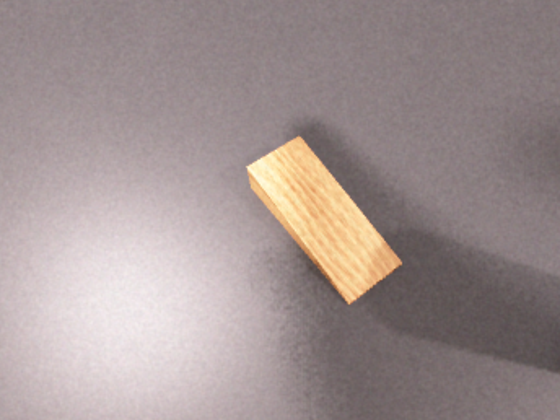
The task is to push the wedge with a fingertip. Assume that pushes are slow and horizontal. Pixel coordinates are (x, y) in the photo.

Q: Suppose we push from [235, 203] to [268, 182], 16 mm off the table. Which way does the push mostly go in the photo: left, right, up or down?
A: right

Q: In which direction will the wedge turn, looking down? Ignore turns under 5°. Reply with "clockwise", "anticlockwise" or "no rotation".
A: clockwise
